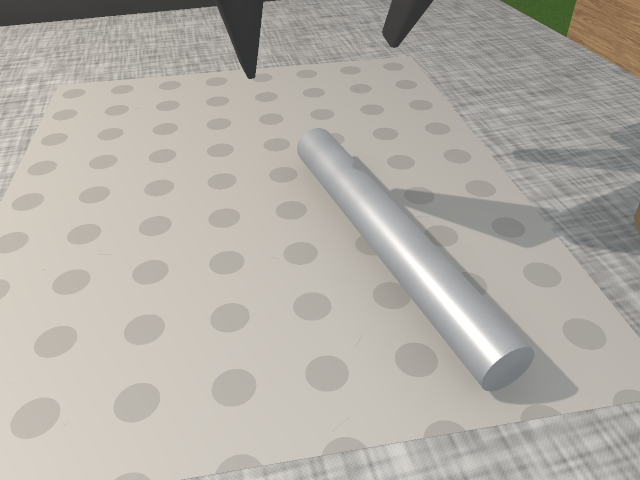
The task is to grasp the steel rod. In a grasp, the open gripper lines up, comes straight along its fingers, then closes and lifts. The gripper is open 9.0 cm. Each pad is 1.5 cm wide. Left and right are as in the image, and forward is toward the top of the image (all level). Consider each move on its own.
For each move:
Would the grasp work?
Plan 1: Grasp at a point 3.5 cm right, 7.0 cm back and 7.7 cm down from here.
Yes.
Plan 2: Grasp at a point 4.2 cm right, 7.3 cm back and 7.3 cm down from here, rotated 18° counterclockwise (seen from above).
No.
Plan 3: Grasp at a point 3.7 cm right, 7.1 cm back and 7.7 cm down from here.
Yes.
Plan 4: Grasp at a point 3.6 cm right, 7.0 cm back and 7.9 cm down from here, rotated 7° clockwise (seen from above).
Yes.
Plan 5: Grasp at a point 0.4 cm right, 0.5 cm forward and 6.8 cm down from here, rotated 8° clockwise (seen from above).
No.
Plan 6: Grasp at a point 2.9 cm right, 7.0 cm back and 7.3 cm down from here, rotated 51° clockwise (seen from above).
No.
